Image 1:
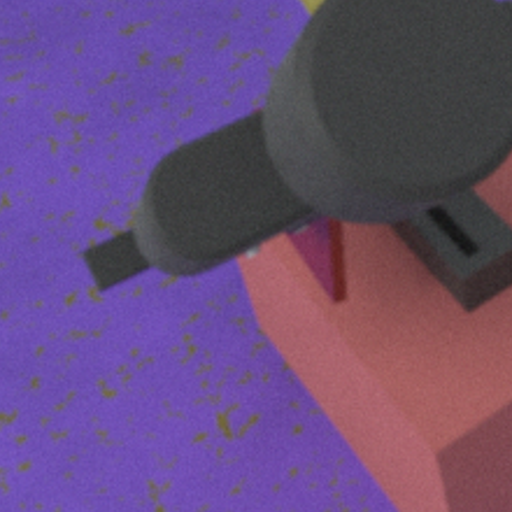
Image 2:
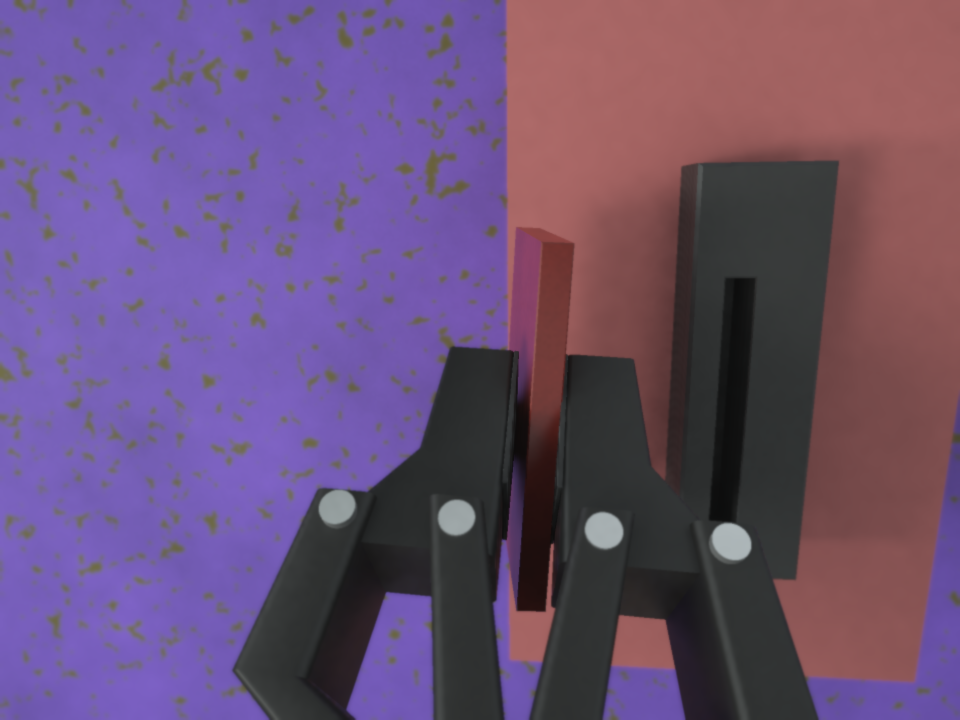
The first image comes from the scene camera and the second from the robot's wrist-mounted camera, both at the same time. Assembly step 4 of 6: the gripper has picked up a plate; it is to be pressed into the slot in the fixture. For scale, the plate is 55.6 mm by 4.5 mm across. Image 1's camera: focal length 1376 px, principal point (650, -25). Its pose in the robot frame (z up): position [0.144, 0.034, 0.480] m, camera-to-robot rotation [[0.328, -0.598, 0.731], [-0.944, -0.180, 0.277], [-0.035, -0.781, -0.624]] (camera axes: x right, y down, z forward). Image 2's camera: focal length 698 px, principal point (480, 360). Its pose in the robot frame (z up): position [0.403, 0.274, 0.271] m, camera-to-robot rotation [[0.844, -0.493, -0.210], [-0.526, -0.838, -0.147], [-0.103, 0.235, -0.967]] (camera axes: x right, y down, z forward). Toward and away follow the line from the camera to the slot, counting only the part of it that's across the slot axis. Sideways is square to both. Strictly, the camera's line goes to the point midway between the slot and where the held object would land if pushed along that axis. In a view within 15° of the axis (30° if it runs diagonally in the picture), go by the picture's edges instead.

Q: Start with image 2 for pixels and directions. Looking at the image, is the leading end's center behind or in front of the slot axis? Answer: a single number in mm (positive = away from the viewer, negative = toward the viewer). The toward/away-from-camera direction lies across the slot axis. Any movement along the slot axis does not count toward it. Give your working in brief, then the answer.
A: Image 2: leading end at (518, 371), slot at (730, 422)
Image 1: leading end at (302, 248), slot at (427, 203)
Let g be the gap along the axis, d the offset away from image 2's camera, and s the offset to the right in image 2
s ≈ -35.4 mm
In image 2 it looks -30.3 mm out along the axis: 0.39 g + 0.87 d + 0.29 s = -30.3
In image 1 it looks -5.1 mm out along the axis: 0.69 g - 0.53 d + 0.5 s = -5.1
Solving: g = 0.4 mm, d = -23.2 mm
Answer: -23.2
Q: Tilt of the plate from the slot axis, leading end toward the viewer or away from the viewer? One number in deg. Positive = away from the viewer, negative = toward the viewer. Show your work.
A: Leading end at (518, 371)
30 mm back along its center line: (536, 419)
If it were straight, that would be at (509, 419)
The difference has a component of 9.1 px away from the viewer
At about 6.21 px/mm, that's 9.1 / 6.21 = 1.5 mm
Its back end leans asin(1.5 / 30) = 3° that way, so its leading end points toward the viewer
Answer: -3
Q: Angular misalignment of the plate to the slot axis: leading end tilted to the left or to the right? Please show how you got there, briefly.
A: Leading end at (518, 371)
30 mm back along its center line: (536, 419)
If it were straight, that would be at (509, 419)
The difference has a component of 25.2 px to the right
At about 6.39 px/mm, that's 25.2 / 6.39 = 3.9 mm
Its back end leans asin(3.9 / 30) = 7° that way, so its leading end points to the left
Answer: Left
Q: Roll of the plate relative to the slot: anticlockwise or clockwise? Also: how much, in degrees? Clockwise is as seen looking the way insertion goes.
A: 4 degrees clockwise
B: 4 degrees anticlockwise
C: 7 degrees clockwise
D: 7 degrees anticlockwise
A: A
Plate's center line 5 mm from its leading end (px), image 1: (301, 236)
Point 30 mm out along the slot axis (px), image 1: (414, 140)
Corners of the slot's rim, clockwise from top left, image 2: (725, 277), (756, 277), (734, 555), (706, 553)
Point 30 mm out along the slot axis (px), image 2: (777, 485)
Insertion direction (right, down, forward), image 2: [0.10, -0.23, 0.97]
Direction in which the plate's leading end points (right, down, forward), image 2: [-0.04, -0.24, 0.97]
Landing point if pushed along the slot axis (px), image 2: (519, 370)
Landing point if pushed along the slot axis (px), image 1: (303, 249)
